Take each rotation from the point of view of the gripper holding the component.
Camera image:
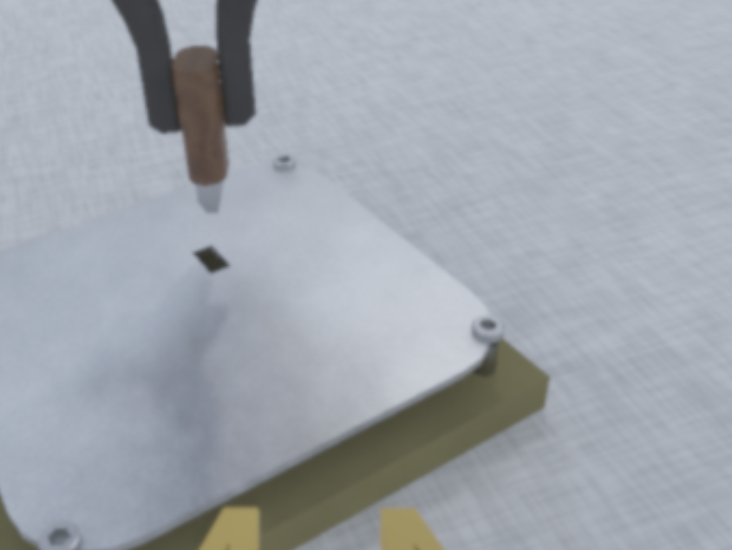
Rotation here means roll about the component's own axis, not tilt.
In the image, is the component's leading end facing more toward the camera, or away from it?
away

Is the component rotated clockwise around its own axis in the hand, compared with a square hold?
yes
